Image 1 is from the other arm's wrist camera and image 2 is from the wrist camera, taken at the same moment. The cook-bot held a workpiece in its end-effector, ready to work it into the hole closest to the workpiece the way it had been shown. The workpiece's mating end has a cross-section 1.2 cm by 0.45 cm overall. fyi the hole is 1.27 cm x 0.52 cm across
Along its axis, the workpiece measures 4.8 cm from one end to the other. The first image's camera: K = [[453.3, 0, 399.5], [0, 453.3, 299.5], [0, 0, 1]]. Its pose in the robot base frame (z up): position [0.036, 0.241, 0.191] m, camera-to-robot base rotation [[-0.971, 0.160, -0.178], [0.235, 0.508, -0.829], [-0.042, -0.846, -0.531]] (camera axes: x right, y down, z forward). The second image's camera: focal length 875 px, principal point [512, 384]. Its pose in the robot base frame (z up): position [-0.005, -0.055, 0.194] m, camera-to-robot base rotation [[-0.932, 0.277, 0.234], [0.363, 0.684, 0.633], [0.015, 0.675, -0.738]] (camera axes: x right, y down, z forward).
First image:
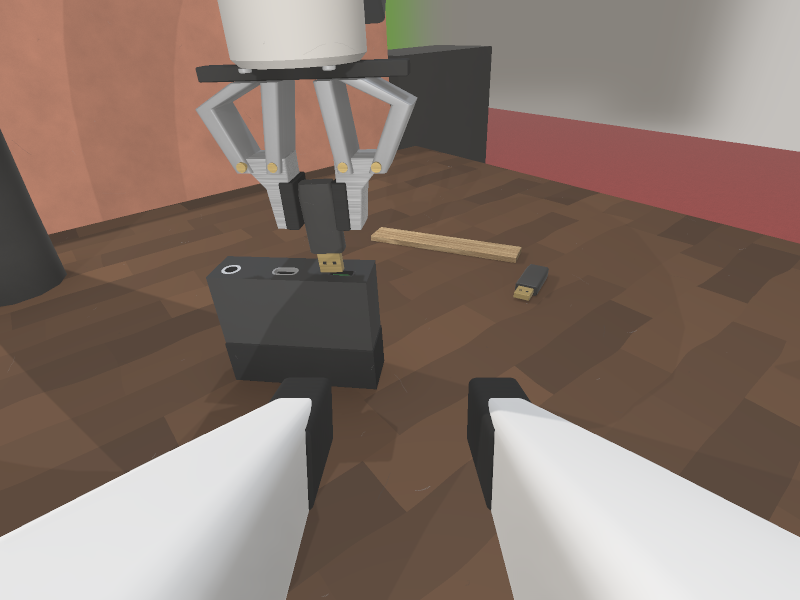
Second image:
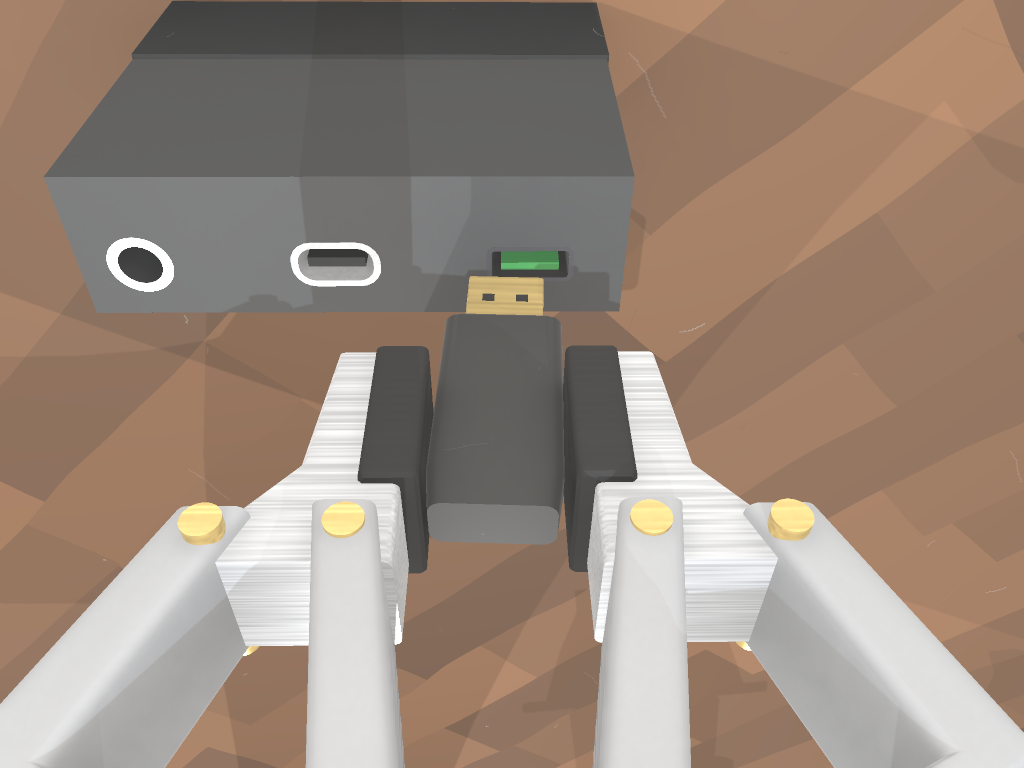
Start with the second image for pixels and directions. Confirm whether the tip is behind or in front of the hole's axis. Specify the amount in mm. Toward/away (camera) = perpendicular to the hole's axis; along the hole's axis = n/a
2 mm behind
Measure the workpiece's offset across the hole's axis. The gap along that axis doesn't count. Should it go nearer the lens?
Yes
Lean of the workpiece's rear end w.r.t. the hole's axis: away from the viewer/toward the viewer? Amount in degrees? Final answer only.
0.9° away
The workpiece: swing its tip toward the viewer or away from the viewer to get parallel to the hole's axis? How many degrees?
0.9° away
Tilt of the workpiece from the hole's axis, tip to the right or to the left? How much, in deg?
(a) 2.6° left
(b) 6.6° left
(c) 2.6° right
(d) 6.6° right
c
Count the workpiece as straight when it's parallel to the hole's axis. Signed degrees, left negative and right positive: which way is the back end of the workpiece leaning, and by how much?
-2.6°
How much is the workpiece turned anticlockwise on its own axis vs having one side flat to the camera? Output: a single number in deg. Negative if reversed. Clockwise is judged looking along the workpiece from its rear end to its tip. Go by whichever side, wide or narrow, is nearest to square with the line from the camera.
2.4
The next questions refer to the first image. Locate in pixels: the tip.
[332, 270]
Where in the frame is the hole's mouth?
[341, 273]
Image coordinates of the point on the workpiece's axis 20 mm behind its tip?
[326, 236]
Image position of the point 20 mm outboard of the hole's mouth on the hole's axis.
[337, 238]
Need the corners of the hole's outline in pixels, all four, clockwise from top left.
[331, 270], [354, 271], [351, 275], [328, 274]
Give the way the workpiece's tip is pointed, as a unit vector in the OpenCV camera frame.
[0.09, 0.84, 0.54]
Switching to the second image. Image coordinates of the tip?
[506, 287]
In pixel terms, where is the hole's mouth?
[530, 264]
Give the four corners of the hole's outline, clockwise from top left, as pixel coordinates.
[491, 251], [569, 251], [567, 277], [491, 277]
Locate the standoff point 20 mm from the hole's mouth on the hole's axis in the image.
[534, 342]
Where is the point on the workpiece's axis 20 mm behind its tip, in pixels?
[501, 369]
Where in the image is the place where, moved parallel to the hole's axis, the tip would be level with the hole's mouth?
[506, 277]
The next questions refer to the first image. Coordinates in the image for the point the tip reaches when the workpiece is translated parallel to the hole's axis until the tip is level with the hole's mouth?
[333, 275]
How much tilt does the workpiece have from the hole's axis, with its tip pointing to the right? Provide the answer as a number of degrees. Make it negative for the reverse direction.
2.8
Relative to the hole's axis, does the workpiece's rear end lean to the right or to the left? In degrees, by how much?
2.8° left
